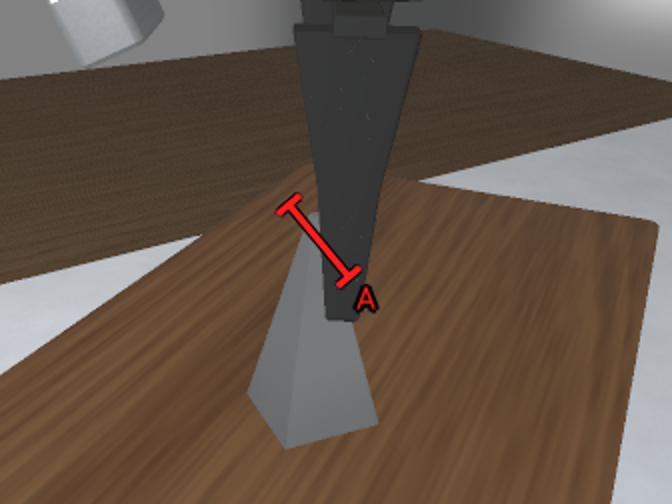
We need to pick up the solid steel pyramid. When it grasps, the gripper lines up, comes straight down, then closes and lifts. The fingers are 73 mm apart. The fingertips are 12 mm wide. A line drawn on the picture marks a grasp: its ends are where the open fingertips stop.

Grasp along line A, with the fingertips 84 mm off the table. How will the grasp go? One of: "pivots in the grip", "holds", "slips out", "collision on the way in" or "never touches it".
holds
